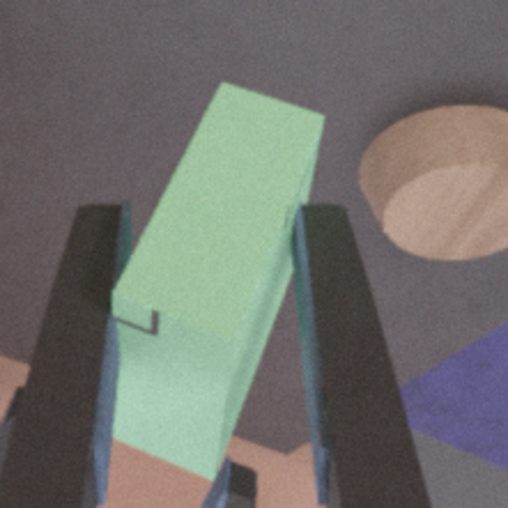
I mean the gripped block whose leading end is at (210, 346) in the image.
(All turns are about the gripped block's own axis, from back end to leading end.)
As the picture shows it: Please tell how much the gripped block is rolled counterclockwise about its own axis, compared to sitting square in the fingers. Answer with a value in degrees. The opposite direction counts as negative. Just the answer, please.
-21
